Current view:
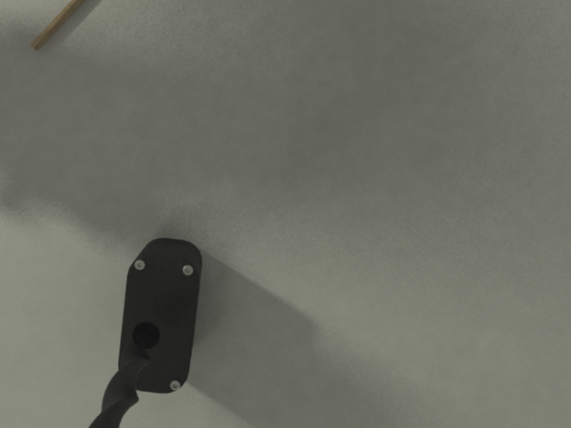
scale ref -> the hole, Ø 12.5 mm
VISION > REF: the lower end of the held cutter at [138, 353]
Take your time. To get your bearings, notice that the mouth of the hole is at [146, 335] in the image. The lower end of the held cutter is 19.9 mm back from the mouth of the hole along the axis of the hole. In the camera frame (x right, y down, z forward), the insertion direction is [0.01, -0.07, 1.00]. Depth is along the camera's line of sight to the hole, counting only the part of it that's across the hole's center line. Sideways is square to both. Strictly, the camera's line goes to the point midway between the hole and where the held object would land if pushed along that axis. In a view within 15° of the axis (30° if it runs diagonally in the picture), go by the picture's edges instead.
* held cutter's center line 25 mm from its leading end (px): [127, 382]
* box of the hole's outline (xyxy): [132, 322, 159, 349]
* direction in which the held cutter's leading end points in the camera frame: [0.00, -0.07, 1.00]
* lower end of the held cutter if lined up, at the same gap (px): [138, 354]
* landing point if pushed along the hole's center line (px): [146, 335]
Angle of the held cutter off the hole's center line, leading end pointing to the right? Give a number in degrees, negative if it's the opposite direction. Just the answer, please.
0
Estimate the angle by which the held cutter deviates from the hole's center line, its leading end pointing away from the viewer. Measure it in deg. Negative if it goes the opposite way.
0
